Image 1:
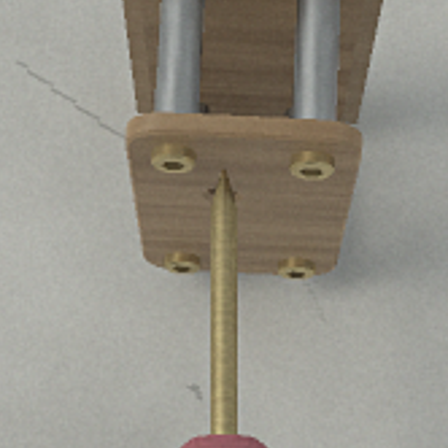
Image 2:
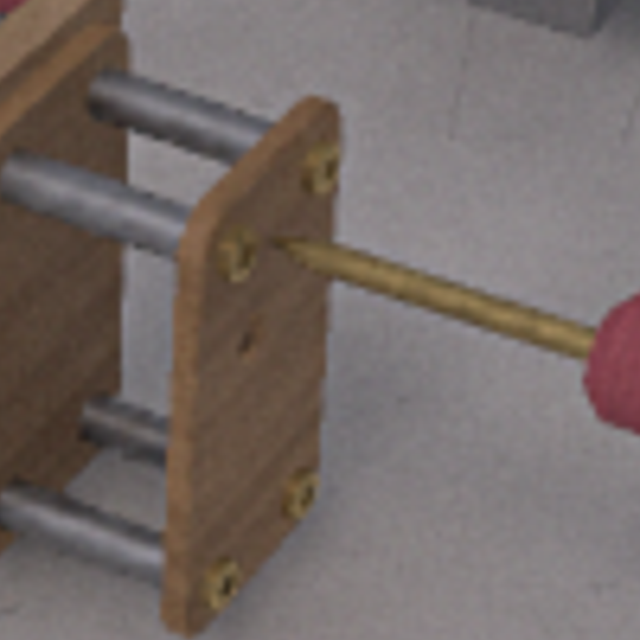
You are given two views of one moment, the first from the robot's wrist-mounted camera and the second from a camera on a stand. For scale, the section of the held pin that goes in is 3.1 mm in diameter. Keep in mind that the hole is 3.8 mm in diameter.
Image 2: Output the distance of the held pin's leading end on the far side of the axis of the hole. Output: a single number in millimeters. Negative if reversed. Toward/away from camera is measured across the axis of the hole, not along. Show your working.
Image 2: tip at (270, 239), hole at (253, 336)
Image 1: tip at (224, 169), hole at (222, 195)
Let g be the gap along the axis, d the offset away from image 2's camera, and s the offset downward in image 2
s ≈ -8.5 mm
In image 2 it looks -1.5 mm out along the axis: 0.93 g + 0.36 d = -1.5
In image 1 it looks 0.1 mm across the axis (right is positive): 0.79 d - 0.61 s = 0.1
Solving: g = 0.9 mm, d = -6.4 mm
So: -6.4
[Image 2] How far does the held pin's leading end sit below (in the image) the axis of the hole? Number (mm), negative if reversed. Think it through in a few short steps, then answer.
Tip at (270, 239), hole at (253, 336)
Gap along the axis ≈ 1.0 mm
Pushed straight in, it lands at (260, 236)
Its miss has a component of 96.6 px up in the image
Scale that way ≈ 11.34 px/mm
Offset = 96.6 / 11.34 = 8.5 mm
So: -8.5
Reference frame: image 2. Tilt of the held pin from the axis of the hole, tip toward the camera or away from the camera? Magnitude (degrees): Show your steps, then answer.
Tip at (270, 239)
30 mm back along its center line: (586, 344)
If it were straight, that would be at (580, 347)
The difference has a component of 5.4 px away from the camera
At about 3.47 px/mm, that's 5.4 / 3.47 = 1.6 mm
Its rear end leans asin(1.6 / 30) = 3° that way, so its tip points toward the camera
So: 3 deg toward
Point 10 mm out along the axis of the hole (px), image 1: (217, 274)
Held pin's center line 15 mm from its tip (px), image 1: (224, 297)
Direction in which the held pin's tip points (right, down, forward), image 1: [0.00, -0.99, 0.17]
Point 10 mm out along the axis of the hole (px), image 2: (353, 371)
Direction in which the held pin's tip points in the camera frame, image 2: [-0.89, -0.33, 0.31]
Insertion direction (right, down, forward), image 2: [-0.87, -0.34, 0.36]
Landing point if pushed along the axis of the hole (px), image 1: (224, 161)
